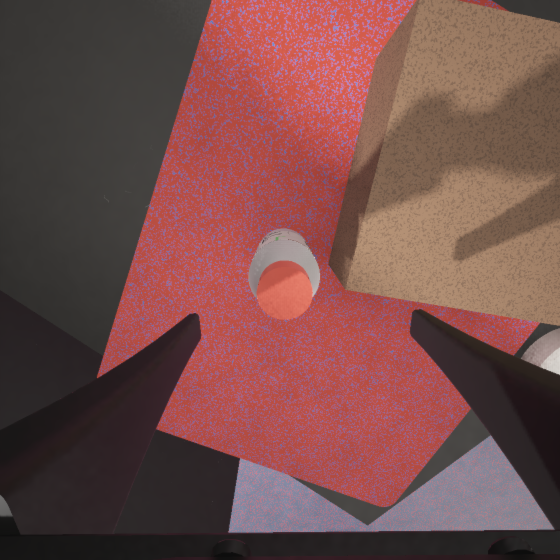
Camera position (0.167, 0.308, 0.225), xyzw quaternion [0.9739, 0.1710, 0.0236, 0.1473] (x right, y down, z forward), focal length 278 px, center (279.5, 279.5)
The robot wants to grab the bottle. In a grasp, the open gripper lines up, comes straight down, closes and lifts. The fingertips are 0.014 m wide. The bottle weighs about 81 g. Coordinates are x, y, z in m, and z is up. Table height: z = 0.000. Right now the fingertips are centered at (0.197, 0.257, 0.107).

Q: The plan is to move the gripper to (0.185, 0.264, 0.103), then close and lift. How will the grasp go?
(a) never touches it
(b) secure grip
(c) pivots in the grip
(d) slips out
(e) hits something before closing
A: a

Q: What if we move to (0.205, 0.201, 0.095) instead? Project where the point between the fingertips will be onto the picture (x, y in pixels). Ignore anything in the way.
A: (280, 403)

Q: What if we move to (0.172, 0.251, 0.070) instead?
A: (255, 291)

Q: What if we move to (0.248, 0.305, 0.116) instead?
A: (466, 272)

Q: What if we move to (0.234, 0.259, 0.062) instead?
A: (355, 307)

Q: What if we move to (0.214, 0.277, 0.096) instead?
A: (348, 291)

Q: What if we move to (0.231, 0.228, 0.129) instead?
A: (358, 429)

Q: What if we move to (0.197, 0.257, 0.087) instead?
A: (302, 307)

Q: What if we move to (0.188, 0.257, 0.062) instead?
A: (284, 286)
